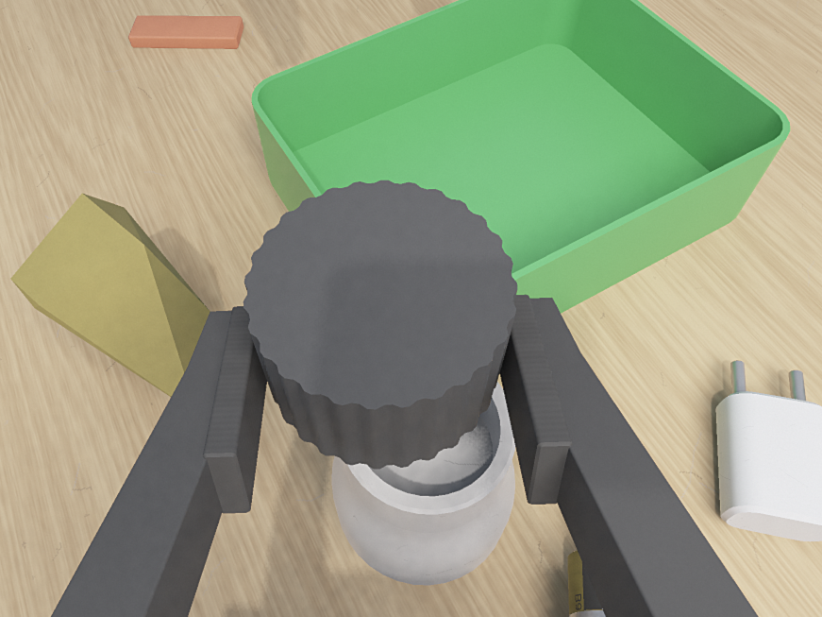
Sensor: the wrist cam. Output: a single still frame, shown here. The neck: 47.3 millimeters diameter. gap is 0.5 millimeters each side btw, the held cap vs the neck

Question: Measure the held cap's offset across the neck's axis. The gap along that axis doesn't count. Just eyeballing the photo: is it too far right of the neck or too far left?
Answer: It's too far left.

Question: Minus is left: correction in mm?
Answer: 11.3 mm

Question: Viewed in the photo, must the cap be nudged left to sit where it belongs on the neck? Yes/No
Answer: No

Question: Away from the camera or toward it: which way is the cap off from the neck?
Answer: away
